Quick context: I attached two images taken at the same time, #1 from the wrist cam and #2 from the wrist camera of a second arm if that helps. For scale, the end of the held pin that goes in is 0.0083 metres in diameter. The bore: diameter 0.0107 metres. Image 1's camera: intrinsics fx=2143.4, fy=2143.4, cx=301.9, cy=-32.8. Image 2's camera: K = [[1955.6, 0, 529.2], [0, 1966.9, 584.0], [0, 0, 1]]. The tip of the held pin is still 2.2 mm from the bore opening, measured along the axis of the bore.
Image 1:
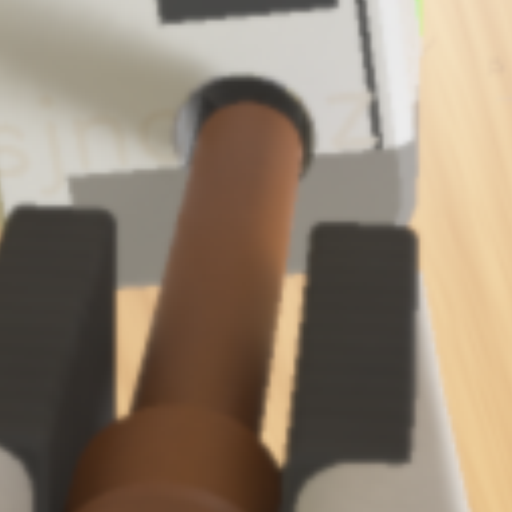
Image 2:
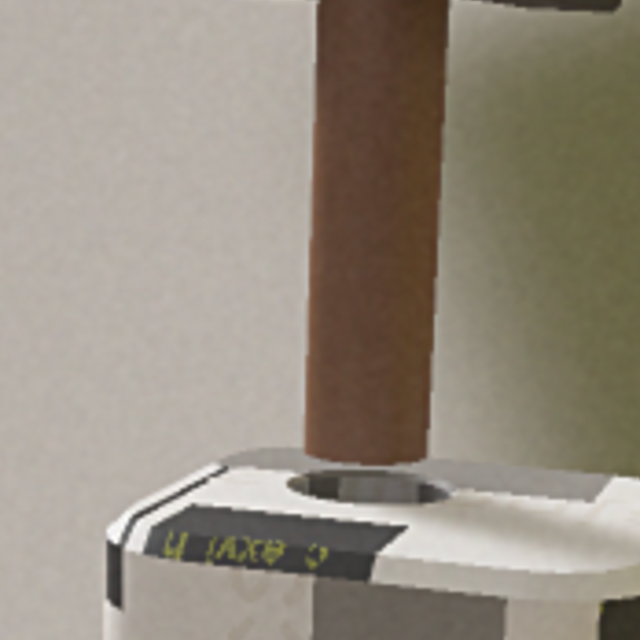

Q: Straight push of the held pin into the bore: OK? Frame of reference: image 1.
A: Yes. It's lined up and straight, so guide it straight in.
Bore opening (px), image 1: [243, 138]
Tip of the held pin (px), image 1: [248, 151]
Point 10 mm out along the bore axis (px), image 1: [232, 194]
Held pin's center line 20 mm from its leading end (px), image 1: [225, 272]
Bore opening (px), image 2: [372, 486]
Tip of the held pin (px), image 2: [365, 452]
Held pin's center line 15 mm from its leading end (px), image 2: [374, 223]
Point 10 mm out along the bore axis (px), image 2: [378, 336]
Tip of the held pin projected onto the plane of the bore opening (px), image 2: [364, 485]
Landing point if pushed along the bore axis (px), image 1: [251, 139]
